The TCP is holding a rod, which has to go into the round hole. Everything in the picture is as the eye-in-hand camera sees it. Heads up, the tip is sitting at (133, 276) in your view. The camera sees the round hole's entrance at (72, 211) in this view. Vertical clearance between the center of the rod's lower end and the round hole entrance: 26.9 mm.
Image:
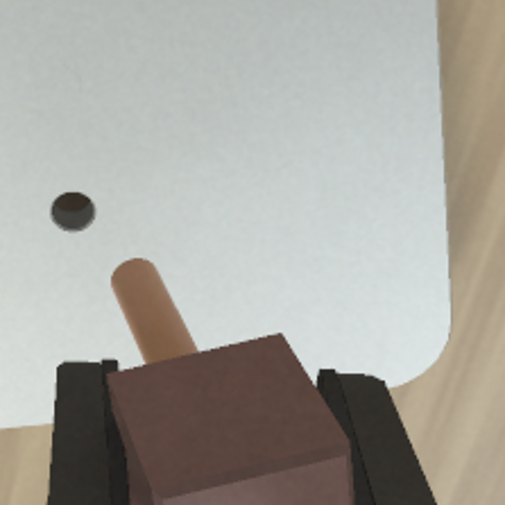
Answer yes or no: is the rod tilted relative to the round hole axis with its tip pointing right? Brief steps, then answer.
Tip at (133, 276)
20 mm back along its center line: (209, 436)
If it were straight, that would be at (157, 434)
The difference has a component of 51.9 px right
At about 14.55 px/mm, that's 51.9 / 14.55 = 3.6 mm
Its tail end leans asin(3.6 / 20) = 10° that way, so its tip points left
So: no
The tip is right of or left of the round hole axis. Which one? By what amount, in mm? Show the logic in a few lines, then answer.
Tip at (133, 276), round hole at (72, 211)
Gap along the axis ≈ 26.9 mm
Pushed straight in, it lands at (111, 134)
Its miss has a component of 46.8 px right
Scale that way ≈ 9.52 px/mm
Offset = 46.8 / 9.52 = 4.9 mm
So: right, 4.9 mm
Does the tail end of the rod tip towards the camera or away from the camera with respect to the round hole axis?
away
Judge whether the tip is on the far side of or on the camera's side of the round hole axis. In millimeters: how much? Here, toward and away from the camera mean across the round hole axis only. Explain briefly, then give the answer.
Tip at (133, 276), round hole at (72, 211)
Gap along the axis ≈ 26.9 mm
Pushed straight in, it lands at (111, 134)
Its miss has a component of 72.7 px towards the camera
Scale that way ≈ 8.49 px/mm
Offset = 72.7 / 8.49 = 8.6 mm
So: camera's side, 8.6 mm
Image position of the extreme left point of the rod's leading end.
(115, 279)
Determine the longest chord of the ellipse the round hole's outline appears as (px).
42 px
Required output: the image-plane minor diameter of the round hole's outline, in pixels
37 px
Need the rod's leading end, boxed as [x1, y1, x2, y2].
[115, 260, 151, 291]
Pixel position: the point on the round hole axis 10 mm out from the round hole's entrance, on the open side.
(76, 261)
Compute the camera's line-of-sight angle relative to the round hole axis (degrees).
29°
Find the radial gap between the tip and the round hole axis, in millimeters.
9.9 mm
